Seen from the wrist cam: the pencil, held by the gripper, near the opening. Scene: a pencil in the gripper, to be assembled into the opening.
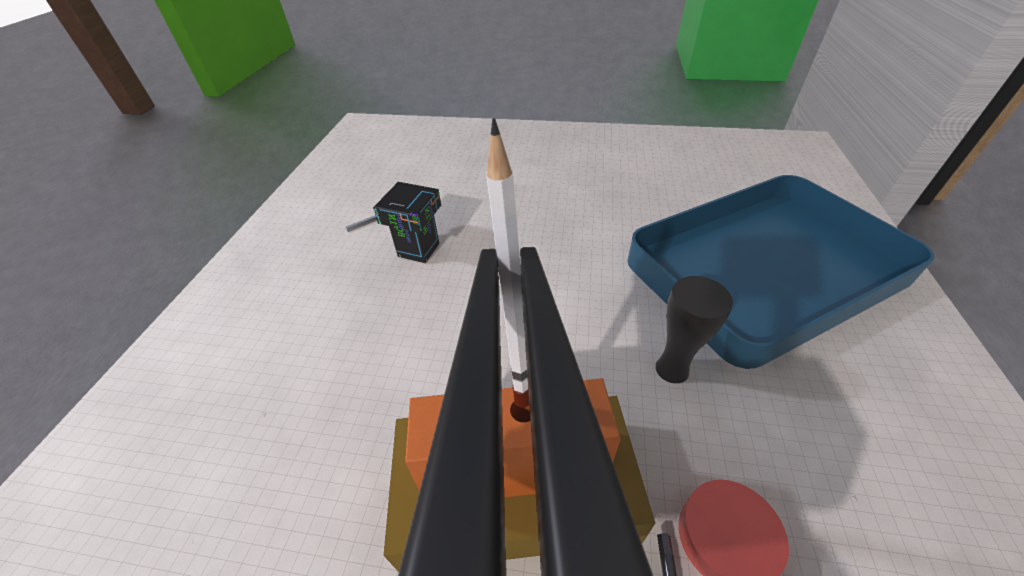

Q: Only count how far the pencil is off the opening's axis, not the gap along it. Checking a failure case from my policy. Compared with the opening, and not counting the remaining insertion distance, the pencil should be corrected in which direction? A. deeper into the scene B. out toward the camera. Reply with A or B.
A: B

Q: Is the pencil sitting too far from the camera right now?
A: Yes

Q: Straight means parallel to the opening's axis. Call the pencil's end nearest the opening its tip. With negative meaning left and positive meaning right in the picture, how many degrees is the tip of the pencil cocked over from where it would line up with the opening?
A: 2°

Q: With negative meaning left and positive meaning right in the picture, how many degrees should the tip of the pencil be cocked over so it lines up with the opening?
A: -2°

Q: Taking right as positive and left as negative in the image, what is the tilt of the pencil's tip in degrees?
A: 2°
